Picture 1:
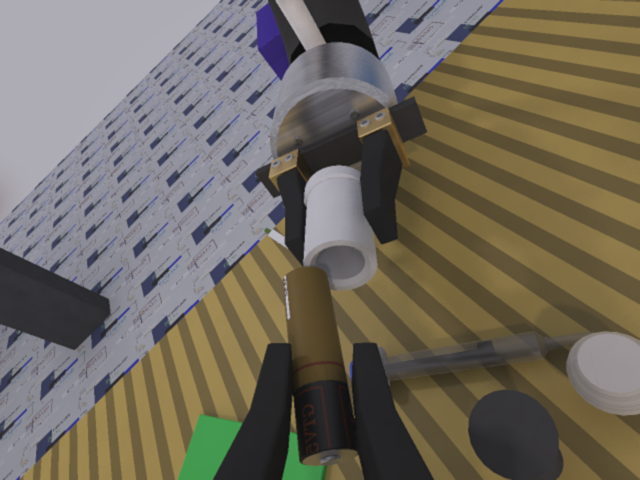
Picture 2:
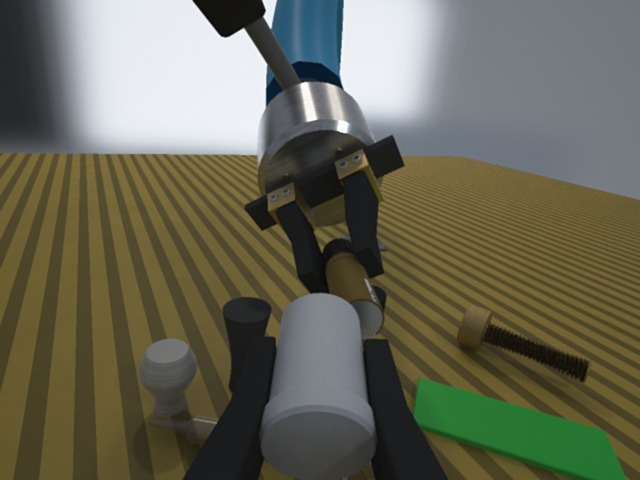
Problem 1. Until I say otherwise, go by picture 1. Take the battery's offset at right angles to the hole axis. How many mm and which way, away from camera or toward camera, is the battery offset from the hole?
6 mm away from the camera.
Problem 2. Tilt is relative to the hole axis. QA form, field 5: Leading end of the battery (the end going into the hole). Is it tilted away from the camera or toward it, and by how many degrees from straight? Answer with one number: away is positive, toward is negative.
-5°
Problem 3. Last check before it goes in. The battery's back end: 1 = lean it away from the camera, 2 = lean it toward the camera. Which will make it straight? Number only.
2
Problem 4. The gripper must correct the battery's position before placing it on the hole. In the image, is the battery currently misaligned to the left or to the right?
To the left
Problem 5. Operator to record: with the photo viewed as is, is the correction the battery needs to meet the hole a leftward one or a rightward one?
Rightward
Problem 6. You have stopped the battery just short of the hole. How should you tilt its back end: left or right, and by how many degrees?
Left, 9°
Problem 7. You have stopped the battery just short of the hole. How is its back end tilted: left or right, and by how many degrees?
Right, 9°
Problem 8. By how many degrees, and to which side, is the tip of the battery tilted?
9° to the left
